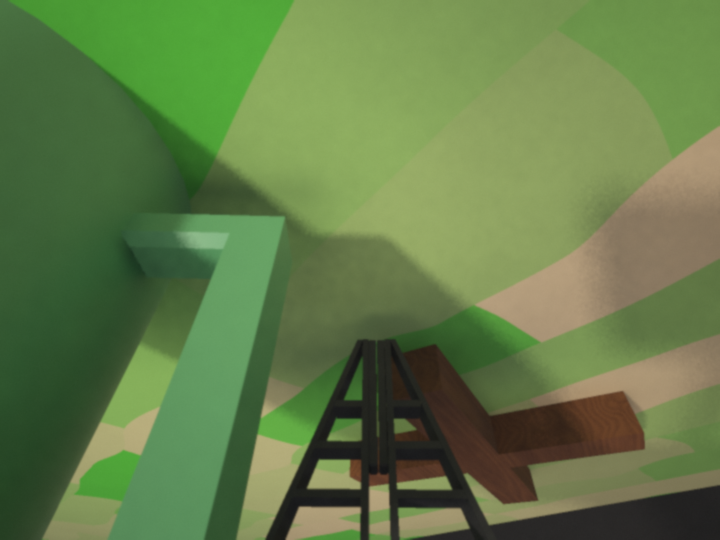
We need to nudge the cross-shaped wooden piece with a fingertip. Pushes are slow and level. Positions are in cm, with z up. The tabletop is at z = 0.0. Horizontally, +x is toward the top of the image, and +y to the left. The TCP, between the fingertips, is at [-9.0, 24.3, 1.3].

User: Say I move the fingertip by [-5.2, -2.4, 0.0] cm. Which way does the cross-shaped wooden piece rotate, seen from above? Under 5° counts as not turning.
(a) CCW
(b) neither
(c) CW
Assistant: b

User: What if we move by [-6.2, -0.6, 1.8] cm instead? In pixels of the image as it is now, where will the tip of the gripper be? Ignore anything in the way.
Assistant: [387, 471]

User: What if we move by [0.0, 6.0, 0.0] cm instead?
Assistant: [181, 343]

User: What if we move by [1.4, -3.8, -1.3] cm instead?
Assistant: [505, 284]

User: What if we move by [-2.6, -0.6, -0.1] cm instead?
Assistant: [390, 382]

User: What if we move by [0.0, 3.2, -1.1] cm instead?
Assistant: [277, 314]
